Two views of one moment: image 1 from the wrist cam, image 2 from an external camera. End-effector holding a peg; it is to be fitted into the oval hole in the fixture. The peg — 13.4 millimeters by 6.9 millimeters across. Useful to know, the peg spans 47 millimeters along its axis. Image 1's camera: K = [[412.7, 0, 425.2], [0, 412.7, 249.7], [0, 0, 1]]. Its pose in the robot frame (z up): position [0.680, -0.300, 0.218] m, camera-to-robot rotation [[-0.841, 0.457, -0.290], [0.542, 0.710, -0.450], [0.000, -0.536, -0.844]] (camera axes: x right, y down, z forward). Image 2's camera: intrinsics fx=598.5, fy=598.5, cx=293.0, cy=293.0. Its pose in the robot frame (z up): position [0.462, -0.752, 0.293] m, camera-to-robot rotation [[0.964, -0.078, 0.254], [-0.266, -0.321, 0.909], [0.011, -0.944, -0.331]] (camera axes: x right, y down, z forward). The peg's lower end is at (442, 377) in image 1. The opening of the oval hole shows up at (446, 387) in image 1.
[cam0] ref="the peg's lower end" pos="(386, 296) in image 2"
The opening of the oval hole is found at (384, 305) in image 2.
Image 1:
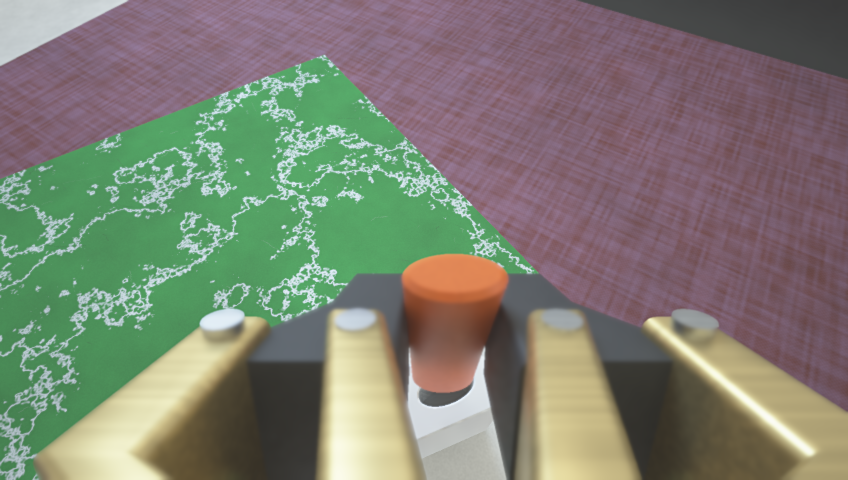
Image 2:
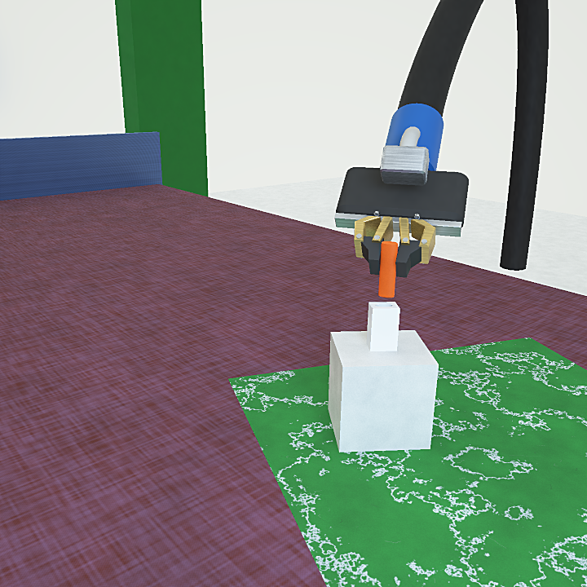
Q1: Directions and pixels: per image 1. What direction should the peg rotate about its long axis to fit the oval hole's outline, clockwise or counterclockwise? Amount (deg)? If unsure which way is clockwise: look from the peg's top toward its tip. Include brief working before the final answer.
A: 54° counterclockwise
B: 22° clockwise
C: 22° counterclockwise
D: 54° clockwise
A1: Across its tip, its midline runs from (417, 377) to (468, 377)
Matched to the oval hole, that would run from (418, 387) to (465, 368)
So it's rolled about 22° clockwise
Answer: C

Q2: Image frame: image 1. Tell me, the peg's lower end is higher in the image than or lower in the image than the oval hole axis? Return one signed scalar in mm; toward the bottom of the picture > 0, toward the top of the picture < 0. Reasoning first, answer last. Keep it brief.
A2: Tip at (442, 377), oval hole at (446, 387)
Gap along the axis ≈ 7.7 mm
Pushed straight in, it lands at (441, 386)
Its miss has a component of 0.7 px toward the top of the picture
Scale that way ≈ 4.33 px/mm
Offset = 0.7 / 4.33 = 0.2 mm
Answer: -0.2

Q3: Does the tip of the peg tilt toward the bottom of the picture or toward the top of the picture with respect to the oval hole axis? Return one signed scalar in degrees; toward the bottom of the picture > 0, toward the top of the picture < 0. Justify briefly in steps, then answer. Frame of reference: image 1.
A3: Tip at (442, 377)
30 mm back along its center line: (449, 325)
If it were straight, that would be at (449, 325)
The difference has a component of 0.0 px toward the top of the picture
At about 5.93 px/mm, that's 0.0 / 5.93 = 0.0 mm
Its top leans asin(0.0 / 30) = 0° that way
Answer: 0

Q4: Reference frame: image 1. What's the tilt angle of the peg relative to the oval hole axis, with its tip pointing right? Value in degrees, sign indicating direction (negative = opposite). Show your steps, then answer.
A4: Tip at (442, 377)
30 mm back along its center line: (449, 325)
If it were straight, that would be at (449, 325)
The difference has a component of 0.0 px left
At about 6.29 px/mm, that's 0.0 / 6.29 = 0.0 mm
Its top leans asin(0.0 / 30) = 0° that way
Answer: 0
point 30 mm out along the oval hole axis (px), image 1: (453, 343)
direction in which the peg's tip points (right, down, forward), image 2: [-0.01, 0.94, 0.33]
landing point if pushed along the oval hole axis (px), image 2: (385, 305)
